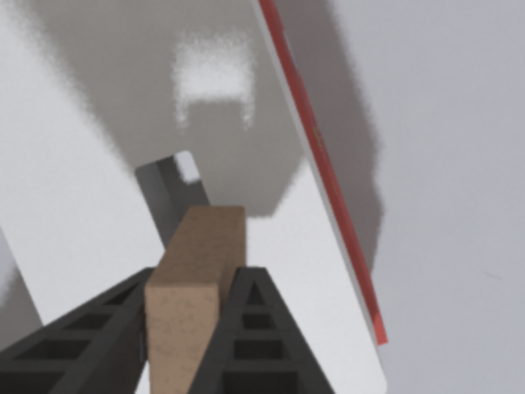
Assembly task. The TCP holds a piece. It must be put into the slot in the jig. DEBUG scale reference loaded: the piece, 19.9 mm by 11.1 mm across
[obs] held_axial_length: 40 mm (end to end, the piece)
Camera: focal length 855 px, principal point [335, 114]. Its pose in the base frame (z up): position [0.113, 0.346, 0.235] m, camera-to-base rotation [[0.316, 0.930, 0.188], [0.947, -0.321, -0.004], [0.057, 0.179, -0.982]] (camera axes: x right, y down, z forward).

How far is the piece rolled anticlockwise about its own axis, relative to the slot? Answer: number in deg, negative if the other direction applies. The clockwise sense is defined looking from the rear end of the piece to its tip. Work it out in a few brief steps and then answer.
Across its tip, its midline runs from [193, 252] to [243, 252]
Matched to the slot, that would run from [194, 260] to [242, 245]
So it's rolled about 19° clockwise
Final answer: -19

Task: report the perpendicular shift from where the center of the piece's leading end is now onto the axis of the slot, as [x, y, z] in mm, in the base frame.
[-11.2, -4.1, 0.0]

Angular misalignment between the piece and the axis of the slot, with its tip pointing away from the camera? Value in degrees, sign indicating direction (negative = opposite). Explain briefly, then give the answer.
If it were straight, the piece would be seen about 20° from end-on
It's seen about 22° from end-on
Its rear end leans 22 - 20 = 2° further from the camera, so its tip points nearer to the camera
Final answer: -2

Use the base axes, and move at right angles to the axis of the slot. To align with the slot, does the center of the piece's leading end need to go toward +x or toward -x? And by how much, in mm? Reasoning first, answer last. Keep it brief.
Move to the right ≈ -10.0 mm, along [0.60, 0.80, 0.00]
Move further from the camera ≈ -6.5 mm, along [0.80, -0.60, 0.00]
x: -10.0 × 0.6 + -6.5 × 0.8 = -11.2 mm
Final answer: 11.2 mm -x

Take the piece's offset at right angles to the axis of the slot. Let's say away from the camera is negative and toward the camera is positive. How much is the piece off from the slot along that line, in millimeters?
-6.5 mm

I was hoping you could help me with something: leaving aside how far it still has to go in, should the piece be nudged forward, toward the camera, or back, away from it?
forward

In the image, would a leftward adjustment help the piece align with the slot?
Yes

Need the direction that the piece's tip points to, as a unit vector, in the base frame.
[0.00, 0.06, -1.00]

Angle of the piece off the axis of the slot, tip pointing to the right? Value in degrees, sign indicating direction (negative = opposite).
3

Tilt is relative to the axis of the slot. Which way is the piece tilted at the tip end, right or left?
Right
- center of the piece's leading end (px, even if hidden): [218, 252]
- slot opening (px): [179, 207]
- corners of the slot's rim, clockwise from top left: [132, 168], [189, 149], [225, 244], [170, 263]
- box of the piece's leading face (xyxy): [191, 207, 244, 297]
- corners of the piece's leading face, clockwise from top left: [191, 207], [242, 207], [244, 297], [194, 297]
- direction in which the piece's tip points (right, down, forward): [0.00, -0.19, 0.98]
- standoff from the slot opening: 0.6 mm
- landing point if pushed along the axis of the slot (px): [218, 251]
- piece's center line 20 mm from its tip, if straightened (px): [209, 291]
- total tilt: 3 degrees
